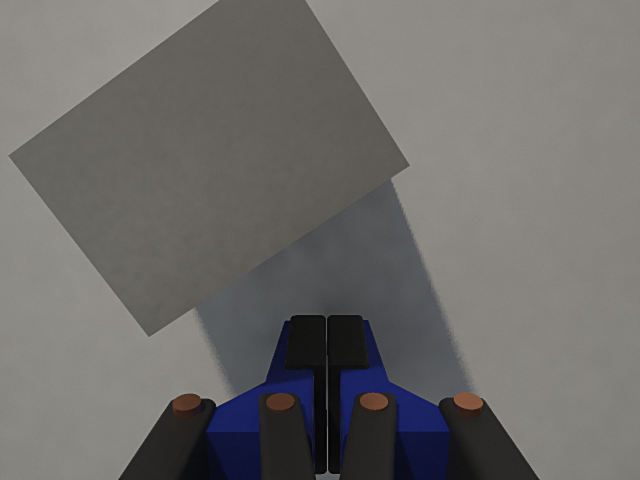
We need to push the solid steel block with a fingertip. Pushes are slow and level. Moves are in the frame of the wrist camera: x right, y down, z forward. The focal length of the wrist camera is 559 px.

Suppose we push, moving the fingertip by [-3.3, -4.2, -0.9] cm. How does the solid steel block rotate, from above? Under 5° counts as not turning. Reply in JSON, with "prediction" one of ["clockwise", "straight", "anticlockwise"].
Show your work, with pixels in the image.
The push goes from [326, 366] to [170, 174].
In the image, it goes mostly up.
The center of mass is at [234, 151]. Projected to the push's height, it's at [245, 148].
The push's line passes left of the center of mass.
Pushing up, left of the center of mass, turns it clockwise.
Answer: {"prediction": "clockwise"}

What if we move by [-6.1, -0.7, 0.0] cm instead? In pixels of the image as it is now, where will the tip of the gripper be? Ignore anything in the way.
[59, 333]

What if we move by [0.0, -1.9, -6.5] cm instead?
[334, 324]
